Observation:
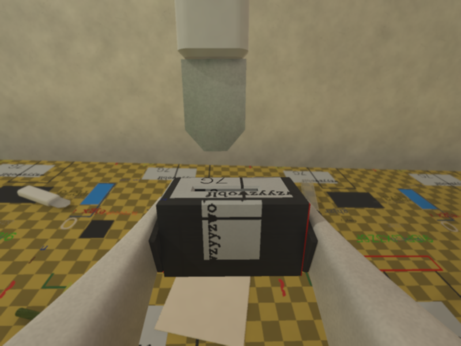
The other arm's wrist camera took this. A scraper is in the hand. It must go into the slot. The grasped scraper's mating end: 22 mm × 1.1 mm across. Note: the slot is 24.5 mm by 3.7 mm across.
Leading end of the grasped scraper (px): (215, 151)
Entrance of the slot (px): (226, 188)
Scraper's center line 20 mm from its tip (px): (214, 95)
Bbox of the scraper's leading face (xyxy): [204, 150, 227, 151]
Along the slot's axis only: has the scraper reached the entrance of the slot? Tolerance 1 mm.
No
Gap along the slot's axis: 13.6 mm
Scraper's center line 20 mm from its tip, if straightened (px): (214, 95)
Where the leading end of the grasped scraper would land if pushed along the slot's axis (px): (216, 184)
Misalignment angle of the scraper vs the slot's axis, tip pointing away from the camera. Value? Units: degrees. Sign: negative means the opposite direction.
-2
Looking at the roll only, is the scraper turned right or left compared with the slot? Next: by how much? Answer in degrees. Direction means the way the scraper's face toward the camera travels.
0°
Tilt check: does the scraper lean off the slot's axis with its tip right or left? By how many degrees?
0°
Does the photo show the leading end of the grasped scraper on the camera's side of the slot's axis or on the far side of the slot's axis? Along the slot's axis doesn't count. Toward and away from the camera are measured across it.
Far side
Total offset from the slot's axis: 5.5 mm
